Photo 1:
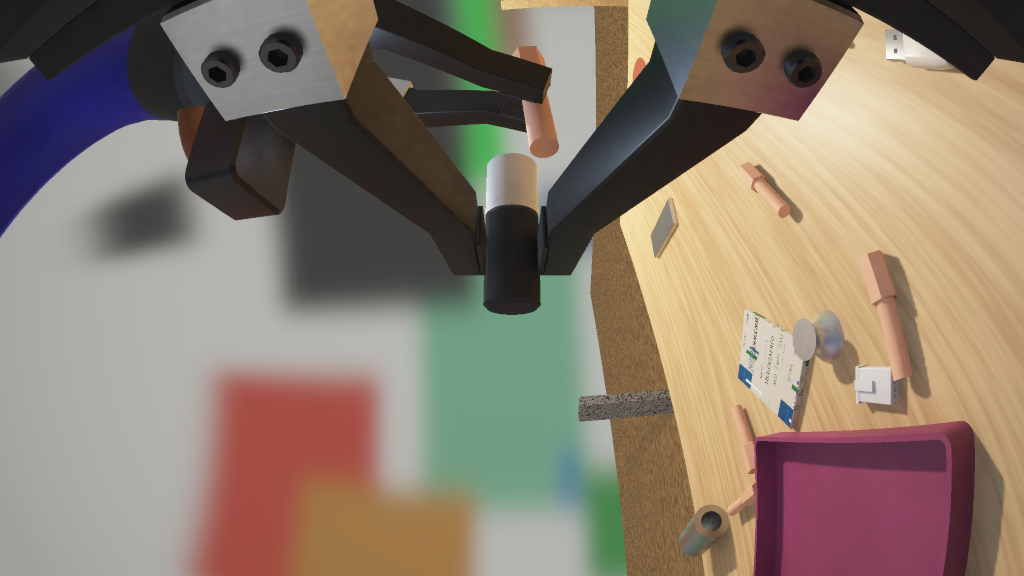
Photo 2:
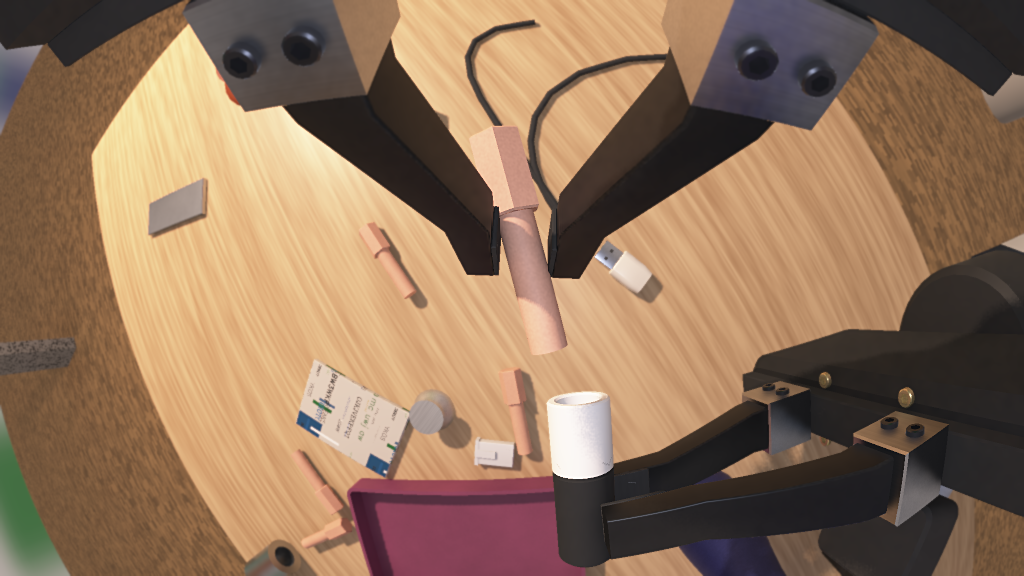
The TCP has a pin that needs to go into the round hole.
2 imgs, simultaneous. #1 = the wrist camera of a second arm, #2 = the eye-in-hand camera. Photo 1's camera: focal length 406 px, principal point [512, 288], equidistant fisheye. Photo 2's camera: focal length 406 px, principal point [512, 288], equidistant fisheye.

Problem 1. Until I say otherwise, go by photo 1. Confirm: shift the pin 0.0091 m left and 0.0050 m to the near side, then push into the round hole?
No. Tilt the pin's back end 5° right and 9° to the near side, pivoting on its tip. Then make that move, and push it straight in.
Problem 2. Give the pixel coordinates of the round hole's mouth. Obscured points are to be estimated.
[512, 166]
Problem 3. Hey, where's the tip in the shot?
[544, 147]
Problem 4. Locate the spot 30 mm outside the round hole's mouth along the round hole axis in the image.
[512, 88]
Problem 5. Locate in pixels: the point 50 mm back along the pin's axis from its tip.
[526, 59]
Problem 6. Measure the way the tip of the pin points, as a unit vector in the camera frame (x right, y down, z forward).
[0.08, 0.89, -0.45]
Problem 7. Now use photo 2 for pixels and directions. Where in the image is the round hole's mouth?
[578, 398]
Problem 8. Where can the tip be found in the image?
[549, 349]
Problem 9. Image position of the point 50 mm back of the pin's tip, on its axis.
[494, 139]
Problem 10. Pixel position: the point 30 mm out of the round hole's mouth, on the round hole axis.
[564, 254]
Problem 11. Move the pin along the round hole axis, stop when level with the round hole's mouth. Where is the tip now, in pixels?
[553, 391]
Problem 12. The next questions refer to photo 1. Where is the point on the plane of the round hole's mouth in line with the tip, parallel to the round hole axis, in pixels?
[545, 176]
